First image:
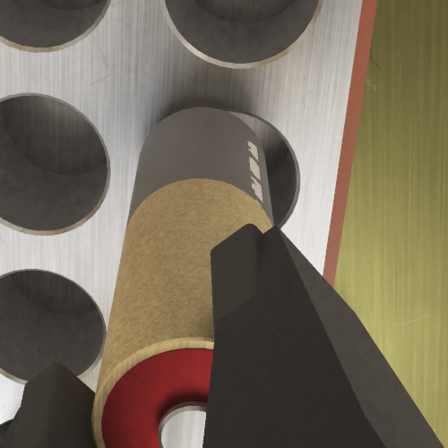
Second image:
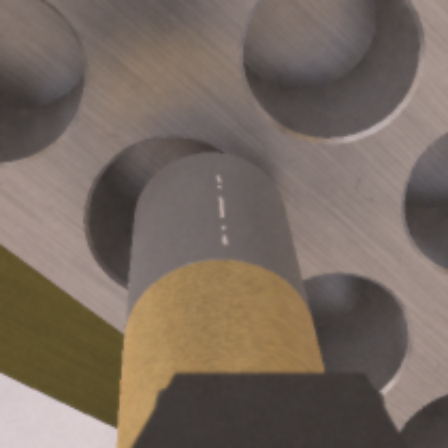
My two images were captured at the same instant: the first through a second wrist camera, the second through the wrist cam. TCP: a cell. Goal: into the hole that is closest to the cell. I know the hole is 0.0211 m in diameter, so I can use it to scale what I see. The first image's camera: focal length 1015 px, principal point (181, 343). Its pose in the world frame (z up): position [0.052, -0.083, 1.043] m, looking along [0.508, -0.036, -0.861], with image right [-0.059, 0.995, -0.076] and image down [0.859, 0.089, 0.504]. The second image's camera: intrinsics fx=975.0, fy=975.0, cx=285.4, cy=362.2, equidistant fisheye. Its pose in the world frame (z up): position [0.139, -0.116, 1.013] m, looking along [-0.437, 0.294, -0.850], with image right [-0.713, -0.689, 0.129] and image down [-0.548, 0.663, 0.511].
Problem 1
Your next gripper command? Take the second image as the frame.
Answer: Swing the cell's back end 2.2° closer to the camera, pivoting on its leading end. Shift the cell 0.43 cm left. Then push it straight in.
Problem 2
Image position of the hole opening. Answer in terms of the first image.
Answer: (224, 182)
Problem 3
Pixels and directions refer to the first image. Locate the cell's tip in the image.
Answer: (202, 168)
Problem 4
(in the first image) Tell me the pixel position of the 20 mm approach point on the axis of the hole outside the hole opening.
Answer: (218, 239)
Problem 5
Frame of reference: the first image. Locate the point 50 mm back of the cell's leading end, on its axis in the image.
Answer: (197, 344)
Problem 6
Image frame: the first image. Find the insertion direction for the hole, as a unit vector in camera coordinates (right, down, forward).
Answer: [0.08, -0.50, 0.86]
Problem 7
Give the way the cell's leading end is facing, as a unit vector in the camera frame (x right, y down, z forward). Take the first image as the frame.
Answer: [0.03, -0.50, 0.86]
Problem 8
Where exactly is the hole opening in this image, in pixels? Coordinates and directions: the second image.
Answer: (174, 220)
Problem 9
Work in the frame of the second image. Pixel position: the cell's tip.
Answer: (210, 222)
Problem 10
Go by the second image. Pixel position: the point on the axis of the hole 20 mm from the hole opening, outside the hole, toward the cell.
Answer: (179, 294)
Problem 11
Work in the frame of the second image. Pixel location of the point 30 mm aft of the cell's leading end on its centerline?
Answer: (220, 357)
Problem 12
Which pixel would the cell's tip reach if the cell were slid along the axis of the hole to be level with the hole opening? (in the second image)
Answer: (209, 214)
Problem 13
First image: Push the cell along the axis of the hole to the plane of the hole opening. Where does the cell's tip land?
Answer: (202, 163)
